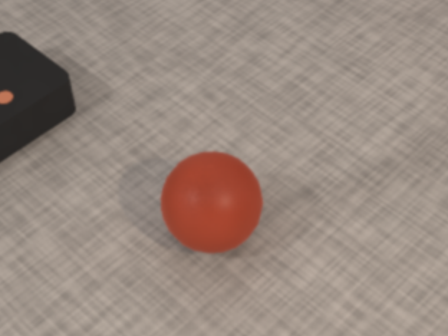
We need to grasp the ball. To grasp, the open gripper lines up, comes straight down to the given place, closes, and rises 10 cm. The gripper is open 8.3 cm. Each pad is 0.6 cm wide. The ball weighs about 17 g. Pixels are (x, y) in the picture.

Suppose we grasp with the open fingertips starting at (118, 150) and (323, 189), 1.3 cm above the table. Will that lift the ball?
No
